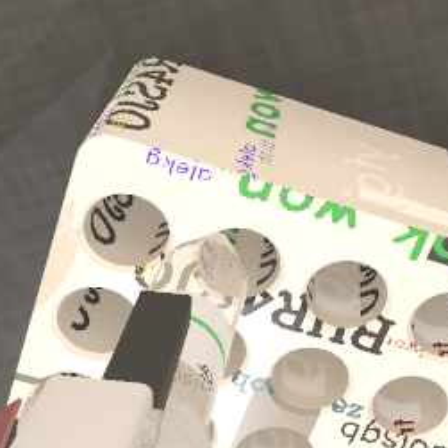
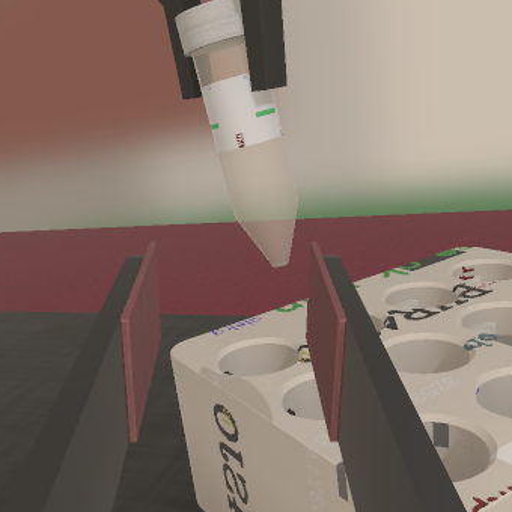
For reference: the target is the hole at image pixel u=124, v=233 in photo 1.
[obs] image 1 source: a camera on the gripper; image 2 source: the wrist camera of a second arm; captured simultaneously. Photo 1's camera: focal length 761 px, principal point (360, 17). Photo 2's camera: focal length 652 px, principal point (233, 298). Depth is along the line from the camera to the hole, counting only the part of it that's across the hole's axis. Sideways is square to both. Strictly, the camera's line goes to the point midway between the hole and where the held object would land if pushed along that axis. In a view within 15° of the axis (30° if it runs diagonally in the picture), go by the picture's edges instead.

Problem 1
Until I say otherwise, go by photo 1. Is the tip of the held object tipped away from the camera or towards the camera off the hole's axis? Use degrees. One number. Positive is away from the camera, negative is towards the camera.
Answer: +7
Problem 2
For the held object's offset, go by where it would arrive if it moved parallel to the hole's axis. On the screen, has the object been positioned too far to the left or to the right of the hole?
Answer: It has been positioned too far to the right.
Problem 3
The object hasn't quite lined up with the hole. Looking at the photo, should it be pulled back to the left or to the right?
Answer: It should be pulled back to the left.
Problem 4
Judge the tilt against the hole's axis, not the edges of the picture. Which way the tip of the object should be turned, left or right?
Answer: It should be turned to the left.
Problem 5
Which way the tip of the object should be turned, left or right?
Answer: It should be turned to the left.
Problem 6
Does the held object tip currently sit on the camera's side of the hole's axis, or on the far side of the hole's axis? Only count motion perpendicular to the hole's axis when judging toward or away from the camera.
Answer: Camera's side
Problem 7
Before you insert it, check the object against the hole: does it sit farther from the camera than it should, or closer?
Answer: Closer
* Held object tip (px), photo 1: (218, 241)
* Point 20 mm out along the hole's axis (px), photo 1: (104, 279)
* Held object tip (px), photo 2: (280, 264)
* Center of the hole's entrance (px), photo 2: (258, 355)
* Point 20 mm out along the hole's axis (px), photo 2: (249, 293)
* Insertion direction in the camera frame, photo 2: [0.14, 0.94, 0.32]
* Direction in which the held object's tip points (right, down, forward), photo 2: [0.26, 0.93, 0.25]
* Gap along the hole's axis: 18.7 mm
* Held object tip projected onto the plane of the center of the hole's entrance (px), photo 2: (286, 316)
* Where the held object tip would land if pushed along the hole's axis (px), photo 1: (228, 201)
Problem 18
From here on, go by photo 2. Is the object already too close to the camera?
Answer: No
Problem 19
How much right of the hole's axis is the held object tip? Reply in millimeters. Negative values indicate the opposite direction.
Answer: +10.7
